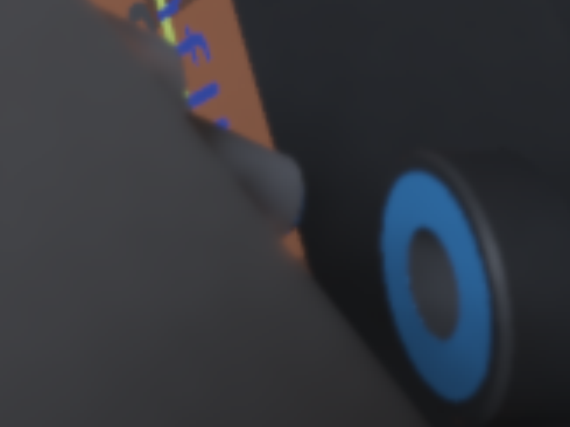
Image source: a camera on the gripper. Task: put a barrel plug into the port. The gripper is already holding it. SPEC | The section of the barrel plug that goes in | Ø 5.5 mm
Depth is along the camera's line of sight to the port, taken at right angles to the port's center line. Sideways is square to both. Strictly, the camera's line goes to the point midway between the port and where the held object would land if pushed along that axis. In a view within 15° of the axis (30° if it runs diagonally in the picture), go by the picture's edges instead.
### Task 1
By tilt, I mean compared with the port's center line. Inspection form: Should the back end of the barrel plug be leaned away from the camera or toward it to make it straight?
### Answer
The back end should be leaned 16° away from the camera.
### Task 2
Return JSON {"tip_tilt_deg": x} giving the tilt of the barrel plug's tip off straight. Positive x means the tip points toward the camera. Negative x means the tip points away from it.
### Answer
{"tip_tilt_deg": -16}
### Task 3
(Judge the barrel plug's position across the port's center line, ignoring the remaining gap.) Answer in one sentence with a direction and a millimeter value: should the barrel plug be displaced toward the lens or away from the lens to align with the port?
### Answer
It should be displaced 1.3 mm toward the lens.
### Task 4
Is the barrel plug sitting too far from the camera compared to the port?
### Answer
Yes
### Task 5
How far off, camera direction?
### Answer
1.3 mm too far from the camera.
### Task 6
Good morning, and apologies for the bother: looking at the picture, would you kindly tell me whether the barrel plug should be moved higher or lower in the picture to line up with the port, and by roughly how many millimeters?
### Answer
Lower, by 4.0 mm
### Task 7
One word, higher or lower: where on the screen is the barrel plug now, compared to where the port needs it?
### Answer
higher
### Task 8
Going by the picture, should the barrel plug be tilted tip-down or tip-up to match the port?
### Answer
tip-up
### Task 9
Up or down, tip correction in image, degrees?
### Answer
Up 20°
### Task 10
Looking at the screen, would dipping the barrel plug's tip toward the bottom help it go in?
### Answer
No
